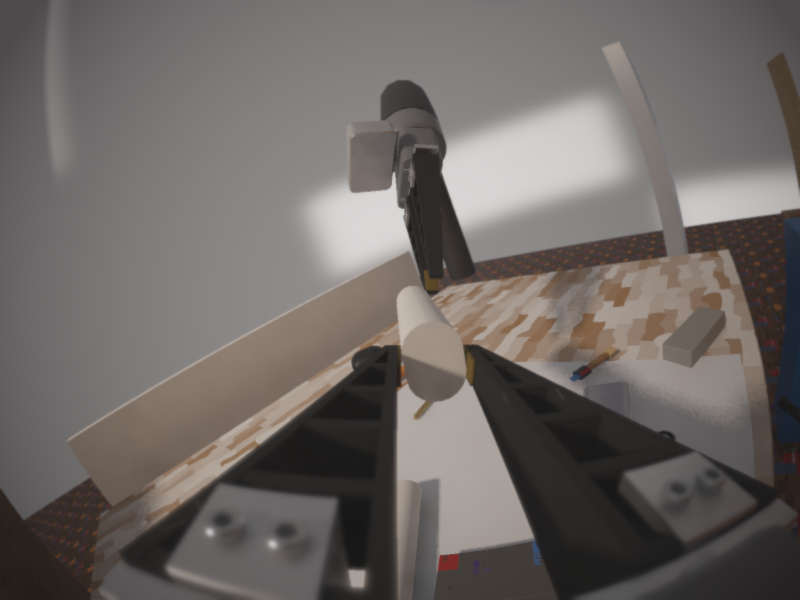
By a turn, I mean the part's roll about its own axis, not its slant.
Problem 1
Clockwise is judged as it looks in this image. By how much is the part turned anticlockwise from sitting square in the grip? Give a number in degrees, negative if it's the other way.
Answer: +11

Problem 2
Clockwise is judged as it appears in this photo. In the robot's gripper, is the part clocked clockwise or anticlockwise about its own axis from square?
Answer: Anticlockwise

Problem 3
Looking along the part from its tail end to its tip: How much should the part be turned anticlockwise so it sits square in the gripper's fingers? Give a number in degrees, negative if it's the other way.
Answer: -11
